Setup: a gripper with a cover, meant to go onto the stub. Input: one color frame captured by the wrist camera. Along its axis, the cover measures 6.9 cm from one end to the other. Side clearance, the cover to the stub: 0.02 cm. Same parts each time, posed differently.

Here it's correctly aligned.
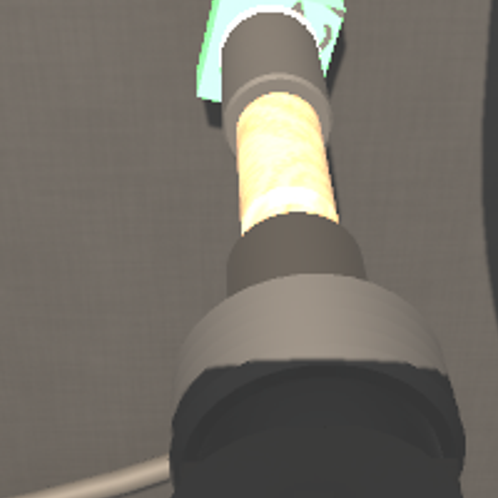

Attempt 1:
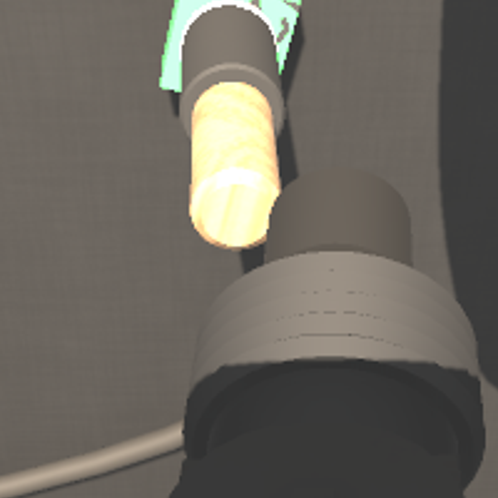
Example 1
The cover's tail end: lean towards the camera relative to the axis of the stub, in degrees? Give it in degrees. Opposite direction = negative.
-6
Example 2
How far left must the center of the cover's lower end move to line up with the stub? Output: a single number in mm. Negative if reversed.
13.0
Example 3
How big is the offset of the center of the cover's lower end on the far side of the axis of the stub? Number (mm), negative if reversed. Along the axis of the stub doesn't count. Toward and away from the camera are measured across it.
-7.5

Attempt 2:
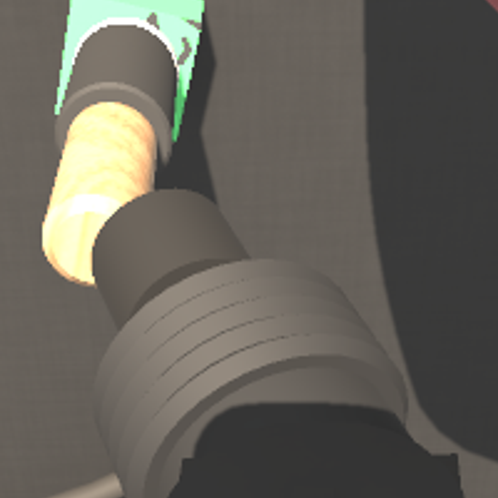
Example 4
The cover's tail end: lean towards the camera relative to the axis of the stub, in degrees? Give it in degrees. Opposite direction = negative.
-3
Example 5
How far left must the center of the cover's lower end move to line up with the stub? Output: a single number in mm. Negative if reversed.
7.9
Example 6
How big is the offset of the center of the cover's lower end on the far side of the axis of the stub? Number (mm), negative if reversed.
-2.9

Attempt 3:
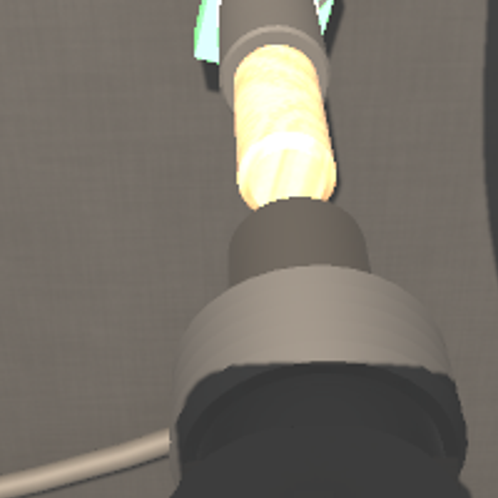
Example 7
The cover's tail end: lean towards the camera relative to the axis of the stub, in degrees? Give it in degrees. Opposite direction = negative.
-2
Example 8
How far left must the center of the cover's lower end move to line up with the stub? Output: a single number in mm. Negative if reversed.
0.0
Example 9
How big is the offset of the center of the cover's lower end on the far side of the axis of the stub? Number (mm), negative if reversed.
3.8

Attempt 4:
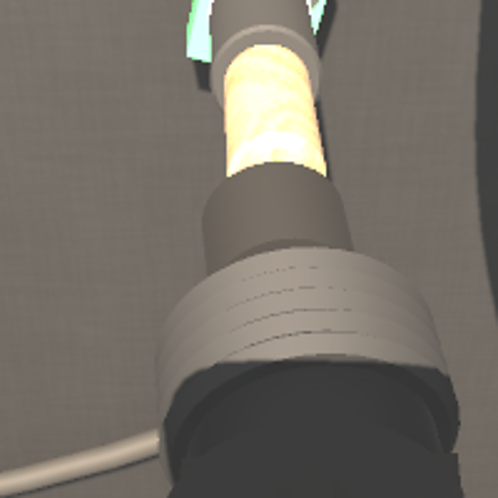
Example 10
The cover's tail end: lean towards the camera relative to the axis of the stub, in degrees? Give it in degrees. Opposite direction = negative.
-8
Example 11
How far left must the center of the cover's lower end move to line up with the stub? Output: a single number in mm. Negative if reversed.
-1.0
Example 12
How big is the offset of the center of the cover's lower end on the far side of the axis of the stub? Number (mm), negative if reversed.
-1.3

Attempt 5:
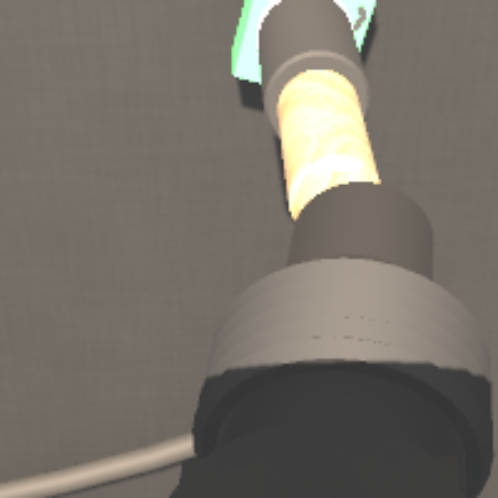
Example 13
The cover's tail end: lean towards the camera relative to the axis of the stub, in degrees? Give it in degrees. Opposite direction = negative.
-3
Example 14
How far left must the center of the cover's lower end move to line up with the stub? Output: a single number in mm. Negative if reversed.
2.4
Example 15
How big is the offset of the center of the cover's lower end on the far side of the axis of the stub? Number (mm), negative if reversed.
-4.0

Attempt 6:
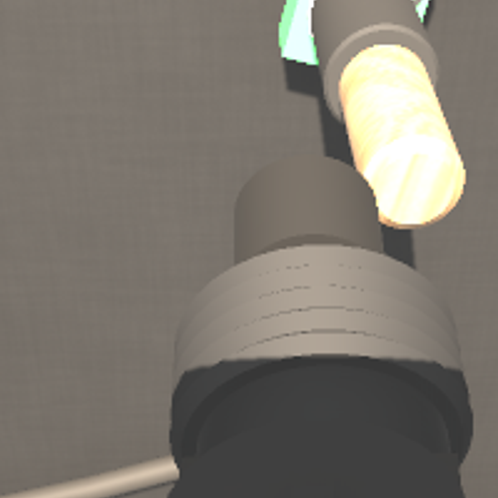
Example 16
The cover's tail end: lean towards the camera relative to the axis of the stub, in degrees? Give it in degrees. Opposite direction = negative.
-8
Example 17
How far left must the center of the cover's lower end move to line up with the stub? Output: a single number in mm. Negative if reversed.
-13.5

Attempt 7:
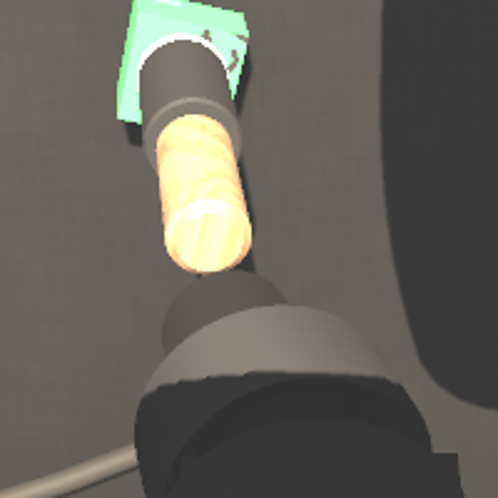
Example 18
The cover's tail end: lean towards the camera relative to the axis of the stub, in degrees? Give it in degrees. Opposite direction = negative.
7
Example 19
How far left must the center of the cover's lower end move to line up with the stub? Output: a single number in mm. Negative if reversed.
0.4
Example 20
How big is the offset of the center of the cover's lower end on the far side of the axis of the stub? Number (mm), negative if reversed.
-1.8
